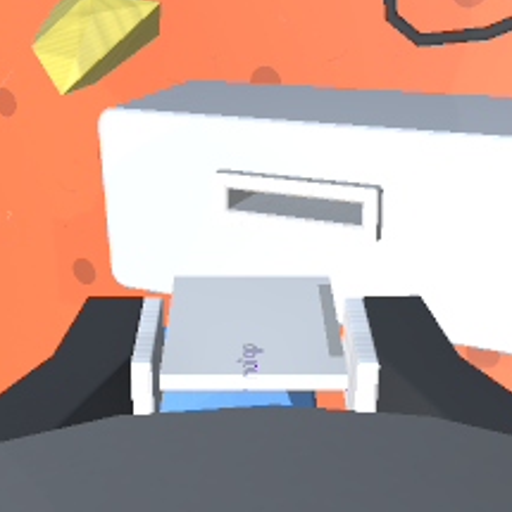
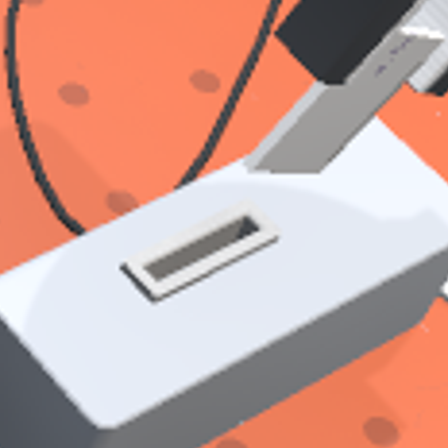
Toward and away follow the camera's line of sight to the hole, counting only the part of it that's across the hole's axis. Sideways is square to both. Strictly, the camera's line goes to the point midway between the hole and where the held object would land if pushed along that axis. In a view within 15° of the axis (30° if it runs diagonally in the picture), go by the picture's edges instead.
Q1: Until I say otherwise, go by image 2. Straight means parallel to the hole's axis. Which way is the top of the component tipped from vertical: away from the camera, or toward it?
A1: away

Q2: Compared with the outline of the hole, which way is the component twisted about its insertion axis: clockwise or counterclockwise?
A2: It's twisted clockwise.

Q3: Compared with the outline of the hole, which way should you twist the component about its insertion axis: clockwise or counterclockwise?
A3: Twist it counterclockwise.

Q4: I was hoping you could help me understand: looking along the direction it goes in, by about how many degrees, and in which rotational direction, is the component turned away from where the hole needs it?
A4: 2° clockwise

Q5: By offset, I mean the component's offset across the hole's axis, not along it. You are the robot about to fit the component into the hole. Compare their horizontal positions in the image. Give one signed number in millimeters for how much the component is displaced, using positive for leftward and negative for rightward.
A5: -6.4 mm

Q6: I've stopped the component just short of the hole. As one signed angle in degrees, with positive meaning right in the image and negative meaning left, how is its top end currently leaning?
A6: 16°

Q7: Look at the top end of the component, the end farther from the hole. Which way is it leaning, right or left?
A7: Right
